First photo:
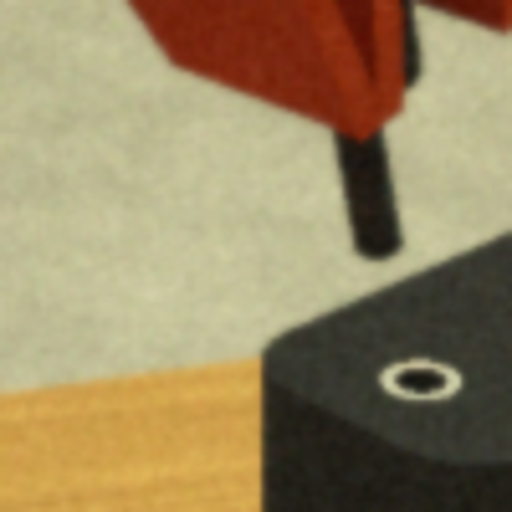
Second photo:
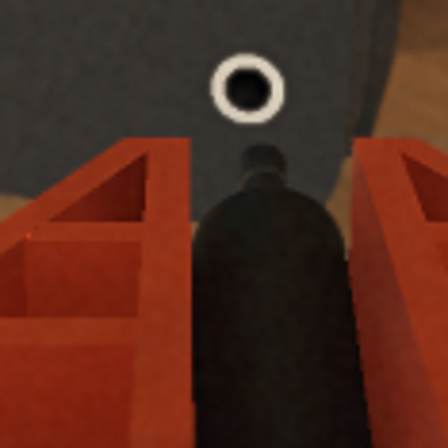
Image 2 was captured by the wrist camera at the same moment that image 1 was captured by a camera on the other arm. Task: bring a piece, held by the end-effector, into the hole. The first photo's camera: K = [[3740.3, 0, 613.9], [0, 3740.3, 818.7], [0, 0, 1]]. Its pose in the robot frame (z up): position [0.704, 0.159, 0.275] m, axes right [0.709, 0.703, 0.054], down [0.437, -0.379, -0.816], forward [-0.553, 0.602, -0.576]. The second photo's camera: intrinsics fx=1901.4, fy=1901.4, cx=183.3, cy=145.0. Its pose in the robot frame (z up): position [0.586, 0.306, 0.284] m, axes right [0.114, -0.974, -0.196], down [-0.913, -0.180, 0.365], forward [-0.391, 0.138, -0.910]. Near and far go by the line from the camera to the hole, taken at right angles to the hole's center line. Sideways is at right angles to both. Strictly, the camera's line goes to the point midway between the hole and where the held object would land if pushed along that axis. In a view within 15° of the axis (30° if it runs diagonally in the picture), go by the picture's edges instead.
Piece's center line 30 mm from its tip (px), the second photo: [276, 389]
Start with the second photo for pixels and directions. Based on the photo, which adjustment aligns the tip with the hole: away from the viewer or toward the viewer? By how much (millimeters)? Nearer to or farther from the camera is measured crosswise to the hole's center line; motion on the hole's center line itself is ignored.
Toward, 0.4 mm
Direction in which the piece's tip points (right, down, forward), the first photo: [0.12, 0.75, 0.65]
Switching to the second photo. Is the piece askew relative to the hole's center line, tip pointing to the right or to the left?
Left
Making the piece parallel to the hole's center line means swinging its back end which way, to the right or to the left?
Left
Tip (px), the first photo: [380, 252]
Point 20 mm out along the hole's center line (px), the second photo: [199, 188]
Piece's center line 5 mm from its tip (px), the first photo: [368, 190]
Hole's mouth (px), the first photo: [420, 381]
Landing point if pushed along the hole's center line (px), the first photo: [377, 387]
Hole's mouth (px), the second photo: [248, 89]
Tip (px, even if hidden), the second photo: [262, 161]
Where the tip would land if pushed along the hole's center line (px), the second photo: [284, 110]
